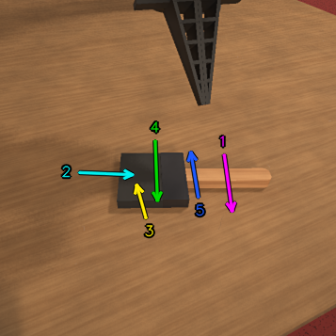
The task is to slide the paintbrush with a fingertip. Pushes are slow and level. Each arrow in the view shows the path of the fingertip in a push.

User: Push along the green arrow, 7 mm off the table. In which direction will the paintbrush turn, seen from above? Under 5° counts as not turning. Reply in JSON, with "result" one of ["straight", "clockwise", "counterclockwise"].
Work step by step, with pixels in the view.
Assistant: The push goes from (155, 141) to (157, 200).
In the view, it goes mostly down.
The center of mass is at (176, 178).
The push's line passes left of the center of mass.
Pushing down, left of the center of mass, turns it counterclockwise.
Answer: {"result": "counterclockwise"}
